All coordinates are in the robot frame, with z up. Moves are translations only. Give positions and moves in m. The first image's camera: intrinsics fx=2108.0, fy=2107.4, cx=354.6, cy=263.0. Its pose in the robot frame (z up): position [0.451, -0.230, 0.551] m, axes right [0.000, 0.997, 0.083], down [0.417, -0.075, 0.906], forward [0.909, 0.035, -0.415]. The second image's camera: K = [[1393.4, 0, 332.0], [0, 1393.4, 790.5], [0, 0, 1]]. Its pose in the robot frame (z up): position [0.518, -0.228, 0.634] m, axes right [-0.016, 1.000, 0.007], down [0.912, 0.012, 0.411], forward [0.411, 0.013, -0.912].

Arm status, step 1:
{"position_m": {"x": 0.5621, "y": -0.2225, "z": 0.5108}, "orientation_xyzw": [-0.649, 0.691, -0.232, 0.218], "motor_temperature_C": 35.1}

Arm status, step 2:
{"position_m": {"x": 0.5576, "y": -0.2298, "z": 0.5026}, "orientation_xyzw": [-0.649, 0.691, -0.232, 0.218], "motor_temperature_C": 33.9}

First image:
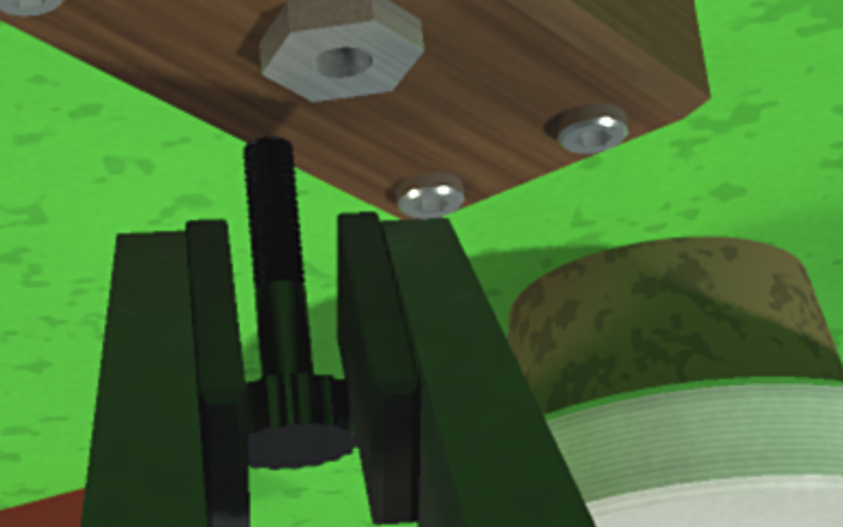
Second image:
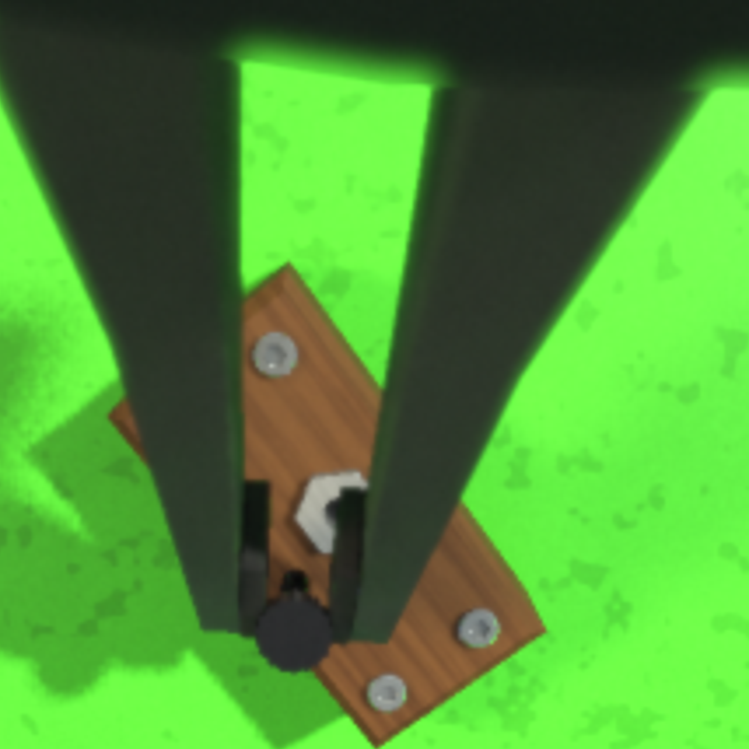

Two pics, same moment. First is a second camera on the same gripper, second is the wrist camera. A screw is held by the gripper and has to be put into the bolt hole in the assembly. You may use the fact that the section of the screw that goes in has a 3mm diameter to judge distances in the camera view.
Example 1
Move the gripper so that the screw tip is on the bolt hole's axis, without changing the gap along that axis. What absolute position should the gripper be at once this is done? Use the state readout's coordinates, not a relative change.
{"x": 0.5507, "y": -0.2254, "z": 0.5026}
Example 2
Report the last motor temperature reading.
33.9 C
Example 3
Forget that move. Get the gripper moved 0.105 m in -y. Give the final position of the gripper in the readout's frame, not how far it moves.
{"x": 0.5576, "y": -0.3348, "z": 0.5026}
